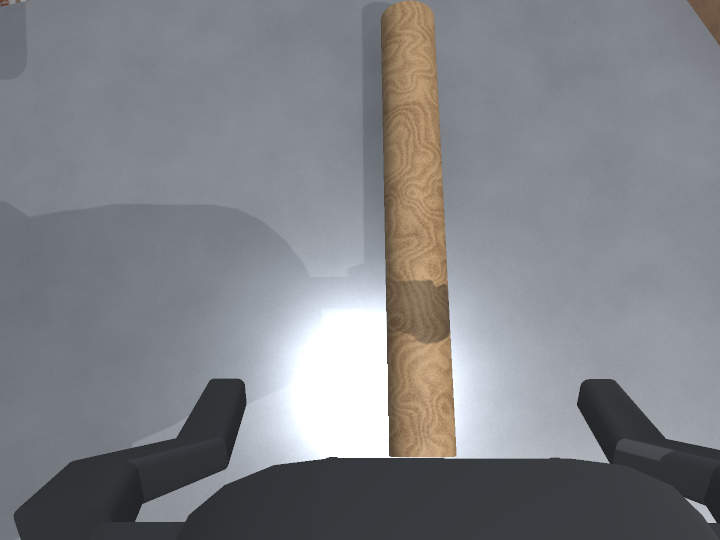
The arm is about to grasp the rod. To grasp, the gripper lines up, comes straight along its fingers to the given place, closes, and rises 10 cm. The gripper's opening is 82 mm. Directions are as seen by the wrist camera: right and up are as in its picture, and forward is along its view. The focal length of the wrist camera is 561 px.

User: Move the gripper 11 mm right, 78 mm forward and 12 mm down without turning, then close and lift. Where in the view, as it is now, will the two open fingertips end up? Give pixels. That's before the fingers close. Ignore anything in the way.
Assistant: [316, 379] and [528, 380]

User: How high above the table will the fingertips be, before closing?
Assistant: 8 mm

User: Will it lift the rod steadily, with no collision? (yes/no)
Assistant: yes

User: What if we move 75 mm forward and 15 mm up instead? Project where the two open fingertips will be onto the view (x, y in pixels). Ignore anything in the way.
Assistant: [285, 311] and [501, 312]

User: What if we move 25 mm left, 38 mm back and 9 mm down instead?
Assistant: [60, 493] and [520, 494]

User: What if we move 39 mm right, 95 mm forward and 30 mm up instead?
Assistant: [386, 270] and [583, 270]
